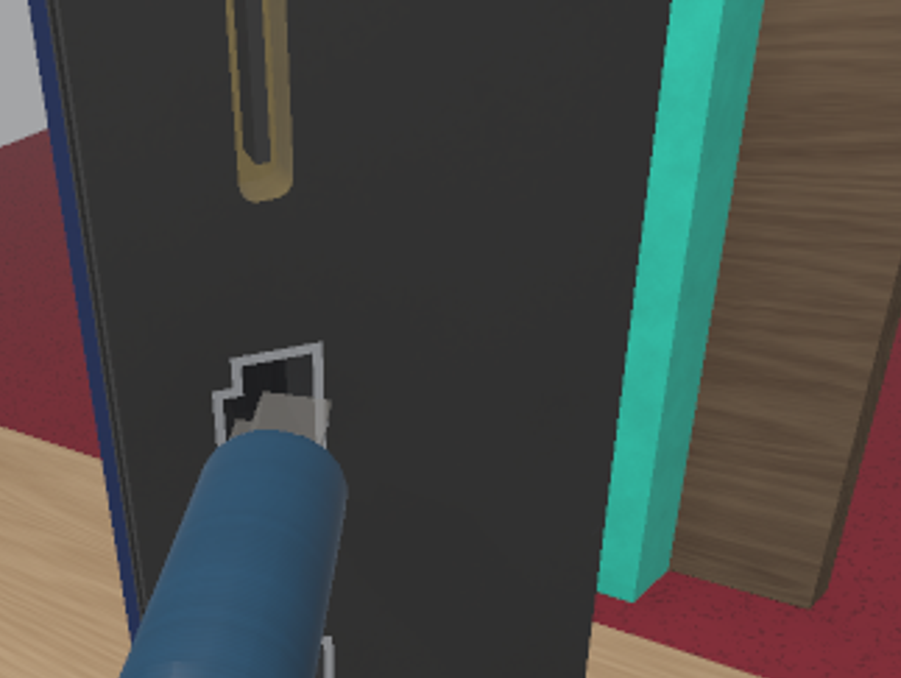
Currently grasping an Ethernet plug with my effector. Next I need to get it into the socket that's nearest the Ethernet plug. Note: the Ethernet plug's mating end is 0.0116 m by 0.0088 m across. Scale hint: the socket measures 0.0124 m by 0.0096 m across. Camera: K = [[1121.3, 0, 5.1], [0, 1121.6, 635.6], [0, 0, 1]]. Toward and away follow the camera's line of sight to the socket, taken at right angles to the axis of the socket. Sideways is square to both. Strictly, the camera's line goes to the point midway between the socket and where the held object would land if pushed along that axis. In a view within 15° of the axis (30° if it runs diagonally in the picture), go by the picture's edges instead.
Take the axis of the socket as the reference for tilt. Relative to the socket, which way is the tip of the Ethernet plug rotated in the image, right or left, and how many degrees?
Right, 17 degrees
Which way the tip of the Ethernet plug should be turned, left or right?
It should be turned to the left.
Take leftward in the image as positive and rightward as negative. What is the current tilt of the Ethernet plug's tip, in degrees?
-17°
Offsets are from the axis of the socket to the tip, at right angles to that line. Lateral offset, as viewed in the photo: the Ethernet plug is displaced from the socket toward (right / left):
Left
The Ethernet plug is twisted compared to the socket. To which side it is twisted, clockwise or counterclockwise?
Clockwise
